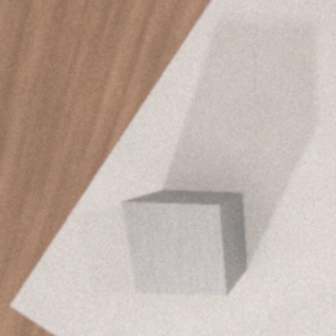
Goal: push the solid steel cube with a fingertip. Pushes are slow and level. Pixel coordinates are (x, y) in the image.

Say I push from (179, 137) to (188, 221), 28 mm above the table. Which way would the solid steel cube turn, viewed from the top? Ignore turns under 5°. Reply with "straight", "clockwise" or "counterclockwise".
straight
